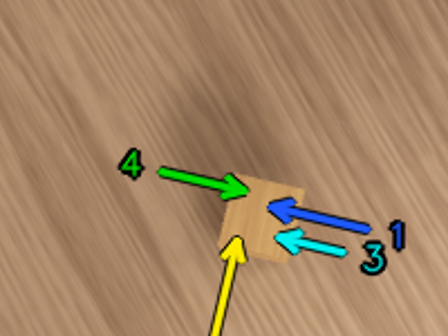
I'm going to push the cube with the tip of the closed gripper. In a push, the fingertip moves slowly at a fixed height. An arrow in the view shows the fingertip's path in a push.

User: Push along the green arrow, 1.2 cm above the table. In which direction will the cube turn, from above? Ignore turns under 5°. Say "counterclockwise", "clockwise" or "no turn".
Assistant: clockwise
